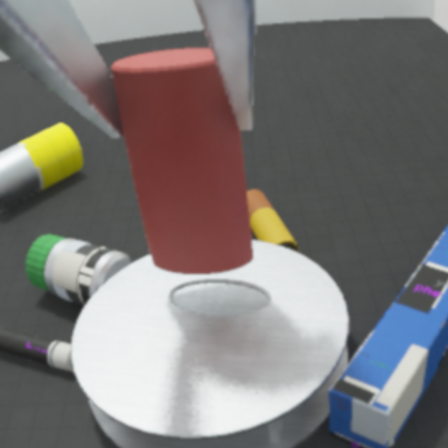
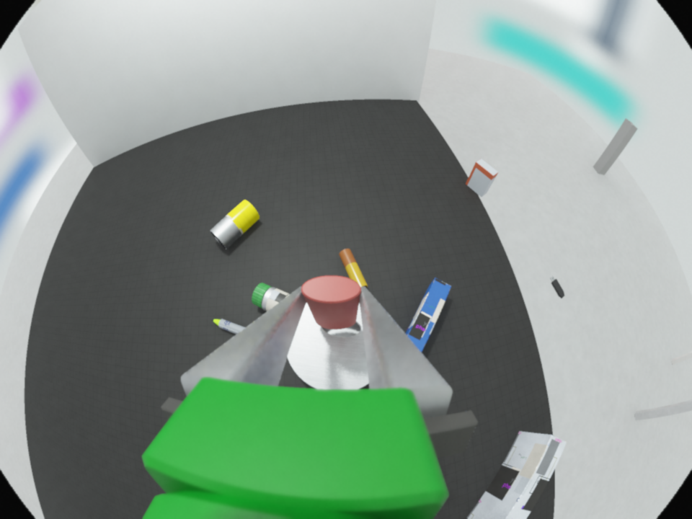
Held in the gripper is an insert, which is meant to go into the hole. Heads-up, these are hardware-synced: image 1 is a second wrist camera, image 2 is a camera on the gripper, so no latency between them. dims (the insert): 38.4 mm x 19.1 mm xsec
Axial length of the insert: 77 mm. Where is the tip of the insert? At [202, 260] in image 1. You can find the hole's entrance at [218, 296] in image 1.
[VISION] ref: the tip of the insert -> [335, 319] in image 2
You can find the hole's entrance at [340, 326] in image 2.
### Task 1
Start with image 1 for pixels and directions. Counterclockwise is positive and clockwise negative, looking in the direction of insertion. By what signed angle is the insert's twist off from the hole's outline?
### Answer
+7°

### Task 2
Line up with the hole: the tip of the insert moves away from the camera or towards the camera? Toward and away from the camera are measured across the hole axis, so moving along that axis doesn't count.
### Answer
towards

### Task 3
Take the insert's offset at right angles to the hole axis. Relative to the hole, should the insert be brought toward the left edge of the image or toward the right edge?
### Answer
It should be brought toward the right edge.

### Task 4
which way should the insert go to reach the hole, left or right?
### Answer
right

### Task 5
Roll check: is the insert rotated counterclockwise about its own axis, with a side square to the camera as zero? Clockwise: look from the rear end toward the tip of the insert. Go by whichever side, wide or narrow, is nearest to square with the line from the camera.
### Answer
no
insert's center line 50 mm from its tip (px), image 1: [182, 136]
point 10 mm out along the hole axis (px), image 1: [215, 275]
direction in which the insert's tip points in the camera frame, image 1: [0.03, 0.81, 0.59]
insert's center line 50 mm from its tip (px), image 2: [332, 302]
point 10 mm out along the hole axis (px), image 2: [340, 324]
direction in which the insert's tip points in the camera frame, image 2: [0.00, 0.48, 0.88]
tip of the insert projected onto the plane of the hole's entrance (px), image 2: [336, 323]
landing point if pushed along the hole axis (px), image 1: [208, 291]
